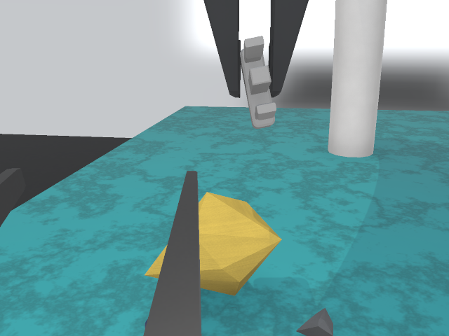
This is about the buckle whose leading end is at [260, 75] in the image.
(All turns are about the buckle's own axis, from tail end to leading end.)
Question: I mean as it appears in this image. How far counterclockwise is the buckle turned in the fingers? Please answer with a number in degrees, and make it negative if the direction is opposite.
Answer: +11.1

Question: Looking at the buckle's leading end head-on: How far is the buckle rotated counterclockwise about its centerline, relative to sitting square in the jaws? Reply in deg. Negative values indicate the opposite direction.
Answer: +11.1

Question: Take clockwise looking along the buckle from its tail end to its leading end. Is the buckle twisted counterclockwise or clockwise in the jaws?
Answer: clockwise
